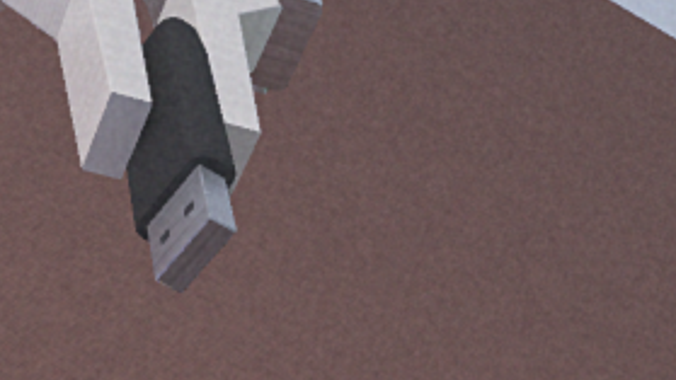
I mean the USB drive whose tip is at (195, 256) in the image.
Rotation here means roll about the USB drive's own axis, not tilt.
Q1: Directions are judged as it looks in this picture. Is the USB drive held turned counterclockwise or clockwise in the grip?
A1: clockwise
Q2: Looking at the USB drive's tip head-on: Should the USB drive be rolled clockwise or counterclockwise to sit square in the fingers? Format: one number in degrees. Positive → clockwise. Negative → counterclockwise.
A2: -15
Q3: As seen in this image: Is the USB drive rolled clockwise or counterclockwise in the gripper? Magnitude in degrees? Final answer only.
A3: clockwise, 15 degrees
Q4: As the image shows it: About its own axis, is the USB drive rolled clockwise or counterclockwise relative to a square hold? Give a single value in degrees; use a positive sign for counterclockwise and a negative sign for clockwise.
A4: -15
